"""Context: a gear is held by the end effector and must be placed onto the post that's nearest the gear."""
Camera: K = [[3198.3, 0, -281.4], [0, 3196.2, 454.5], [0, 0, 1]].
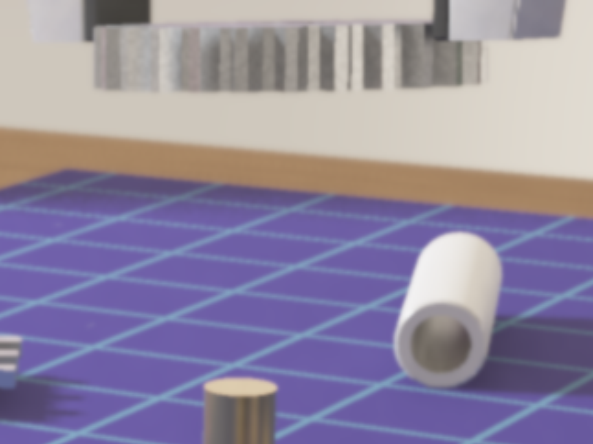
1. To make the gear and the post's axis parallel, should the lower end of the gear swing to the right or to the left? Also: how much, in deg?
Left, 1.2°
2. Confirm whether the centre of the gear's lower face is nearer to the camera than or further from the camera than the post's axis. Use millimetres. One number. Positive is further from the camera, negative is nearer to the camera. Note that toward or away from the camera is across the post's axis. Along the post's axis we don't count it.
-6.3
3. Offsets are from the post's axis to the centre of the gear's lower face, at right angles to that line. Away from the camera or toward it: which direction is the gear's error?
Toward the camera.
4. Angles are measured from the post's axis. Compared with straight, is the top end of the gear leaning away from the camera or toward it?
Away
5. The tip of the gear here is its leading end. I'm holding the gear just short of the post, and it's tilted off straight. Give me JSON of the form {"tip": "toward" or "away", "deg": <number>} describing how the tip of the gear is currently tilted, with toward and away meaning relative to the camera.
{"tip": "toward", "deg": 6.4}
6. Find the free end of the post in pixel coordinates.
[240, 387]
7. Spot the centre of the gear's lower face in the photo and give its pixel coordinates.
[288, 85]
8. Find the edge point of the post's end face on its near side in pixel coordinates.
[240, 395]
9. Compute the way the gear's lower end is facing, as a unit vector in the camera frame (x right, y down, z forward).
[0.02, 0.99, 0.15]
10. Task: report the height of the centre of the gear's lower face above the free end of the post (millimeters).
42.3 mm
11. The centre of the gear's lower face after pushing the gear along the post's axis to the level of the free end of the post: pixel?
[280, 399]
